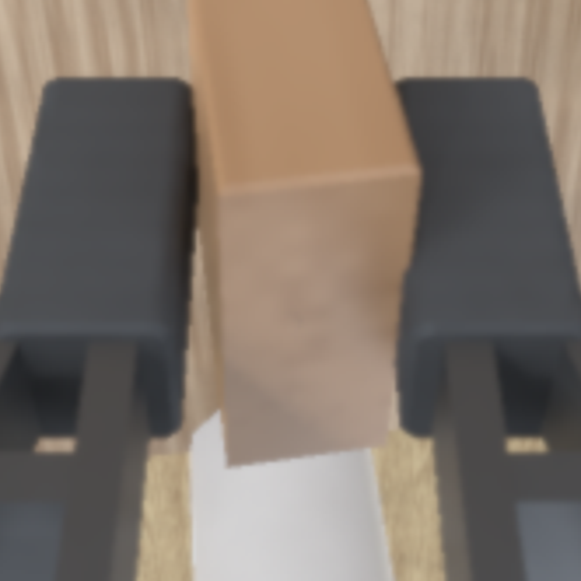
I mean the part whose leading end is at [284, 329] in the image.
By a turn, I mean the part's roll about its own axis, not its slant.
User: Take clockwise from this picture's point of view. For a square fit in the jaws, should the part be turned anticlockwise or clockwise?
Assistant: Clockwise
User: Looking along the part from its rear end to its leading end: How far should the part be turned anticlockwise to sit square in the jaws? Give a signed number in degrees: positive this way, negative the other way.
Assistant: -9
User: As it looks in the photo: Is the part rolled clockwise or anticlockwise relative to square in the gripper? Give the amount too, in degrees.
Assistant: Anticlockwise, 9°
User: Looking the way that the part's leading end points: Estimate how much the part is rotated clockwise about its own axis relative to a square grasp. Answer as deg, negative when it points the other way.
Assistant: -9
